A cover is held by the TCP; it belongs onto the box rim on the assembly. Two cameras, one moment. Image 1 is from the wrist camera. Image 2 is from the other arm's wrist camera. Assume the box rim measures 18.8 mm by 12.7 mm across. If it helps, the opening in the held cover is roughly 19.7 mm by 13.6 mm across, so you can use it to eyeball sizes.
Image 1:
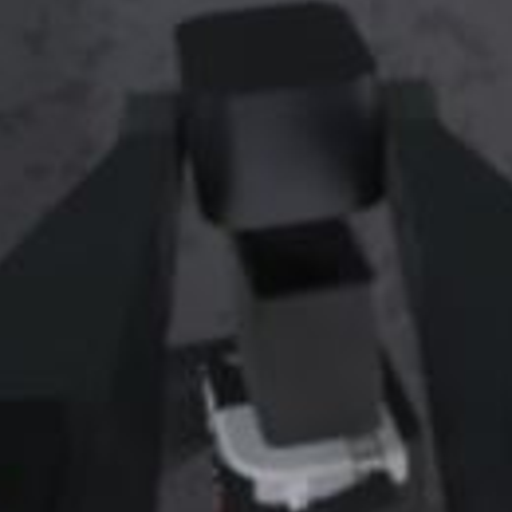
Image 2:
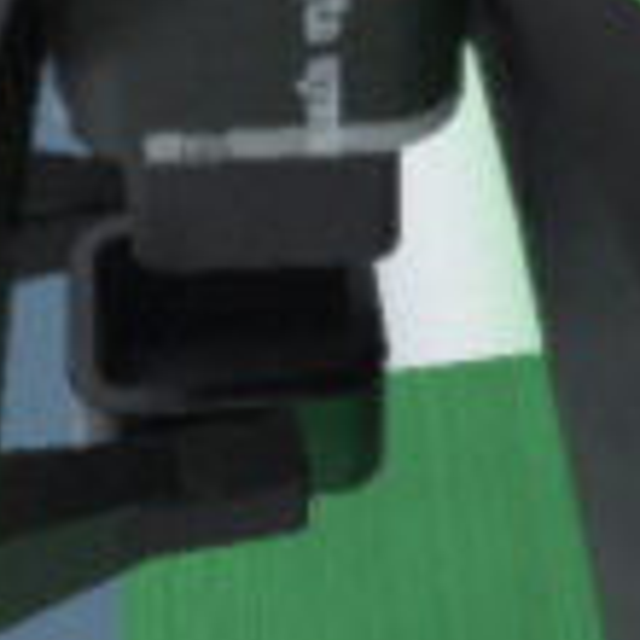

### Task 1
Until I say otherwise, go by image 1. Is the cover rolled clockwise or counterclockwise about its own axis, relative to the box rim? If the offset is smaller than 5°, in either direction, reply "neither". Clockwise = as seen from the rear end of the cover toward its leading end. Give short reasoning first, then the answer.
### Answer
Across its leading end, its midline runs from (193, 181) to (368, 156)
Matched to the box rim, that would run from (193, 182) to (367, 154)
So it's rolled about 3° clockwise
Answer: neither
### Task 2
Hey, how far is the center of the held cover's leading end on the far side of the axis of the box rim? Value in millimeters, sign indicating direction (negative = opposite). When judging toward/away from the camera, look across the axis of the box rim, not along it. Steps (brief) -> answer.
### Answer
Image 1: leading end at (281, 168), box rim at (298, 247)
Image 2: leading end at (223, 300), box rim at (264, 190)
Let g be the gap along the axis, d the offset away from image 1's camera, and s the offset to the right in image 1
s ≈ -1.2 mm
In image 1 it looks 7.7 mm out along the axis: 0.88 g + 0.48 d = 7.7
In image 2 it looks -3.5 mm across the axis (right is positive): 0.99 d - 0.17 s = -3.5
Solving: g = 10.8 mm, d = -3.7 mm
Answer: -3.7
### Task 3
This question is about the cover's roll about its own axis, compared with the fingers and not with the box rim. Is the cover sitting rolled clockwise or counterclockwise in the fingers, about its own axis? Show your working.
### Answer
Across its leading end, its midline runs from (193, 181) to (368, 156)
Square in the fingers, that would run from (192, 176) to (370, 161)
So it's rolled about 7° counterclockwise
Answer: counterclockwise
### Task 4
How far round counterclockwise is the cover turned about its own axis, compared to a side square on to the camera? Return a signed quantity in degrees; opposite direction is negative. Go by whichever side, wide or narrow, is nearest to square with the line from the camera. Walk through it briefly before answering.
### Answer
Across its leading end, its midline runs from (193, 181) to (368, 156)
Square to the camera, that would run from (192, 176) to (370, 160)
So it's rolled about 6° counterclockwise
Answer: +6
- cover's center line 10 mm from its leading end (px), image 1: (272, 74)
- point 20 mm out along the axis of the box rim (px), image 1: (286, 67)
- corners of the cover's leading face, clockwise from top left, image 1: (183, 133), (345, 111), (396, 210), (204, 238)
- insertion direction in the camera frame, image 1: [0.07, 0.96, 0.28]
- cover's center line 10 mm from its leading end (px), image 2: (229, 376)
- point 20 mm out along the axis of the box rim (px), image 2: (272, 344)
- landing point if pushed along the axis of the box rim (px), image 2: (216, 214)
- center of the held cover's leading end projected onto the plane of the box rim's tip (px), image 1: (287, 266)
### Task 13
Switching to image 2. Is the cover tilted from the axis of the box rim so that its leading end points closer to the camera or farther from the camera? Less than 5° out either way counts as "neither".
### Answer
neither
